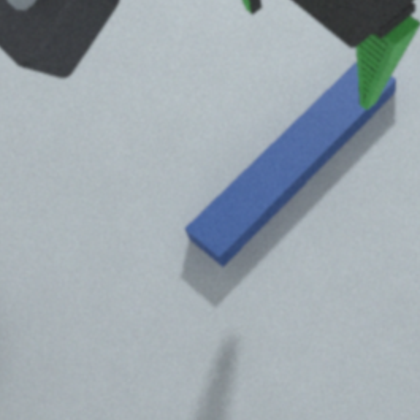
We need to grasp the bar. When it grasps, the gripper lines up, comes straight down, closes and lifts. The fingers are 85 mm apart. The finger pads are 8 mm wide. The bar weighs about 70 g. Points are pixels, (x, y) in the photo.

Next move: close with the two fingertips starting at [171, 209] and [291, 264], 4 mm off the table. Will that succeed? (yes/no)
yes
